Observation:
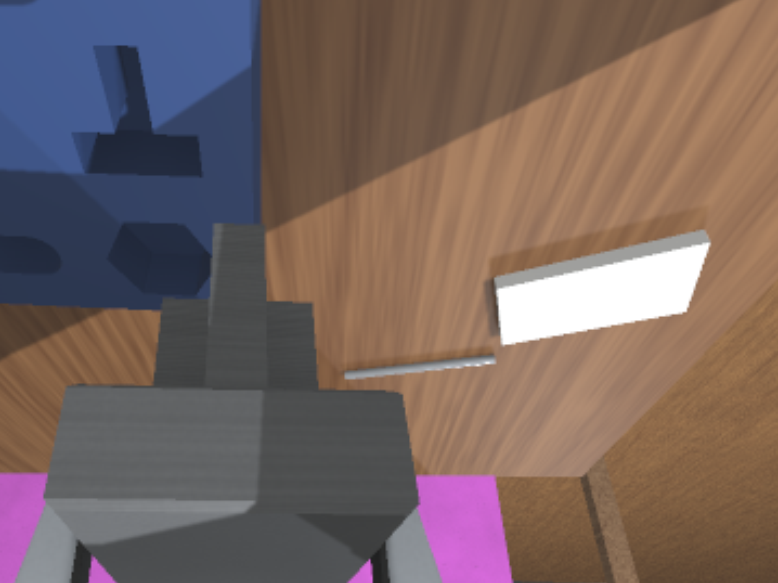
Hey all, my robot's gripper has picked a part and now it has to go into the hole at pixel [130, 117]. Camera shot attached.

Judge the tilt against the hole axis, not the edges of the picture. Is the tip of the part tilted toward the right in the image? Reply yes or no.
no
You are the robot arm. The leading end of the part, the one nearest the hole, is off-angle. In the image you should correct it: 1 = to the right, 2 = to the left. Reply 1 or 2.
1
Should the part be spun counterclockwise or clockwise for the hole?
Counterclockwise
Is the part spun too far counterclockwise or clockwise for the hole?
Clockwise
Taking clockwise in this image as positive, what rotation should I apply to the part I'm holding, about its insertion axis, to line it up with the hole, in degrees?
-3°
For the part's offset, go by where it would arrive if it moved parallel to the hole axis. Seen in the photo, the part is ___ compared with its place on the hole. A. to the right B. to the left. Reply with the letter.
A
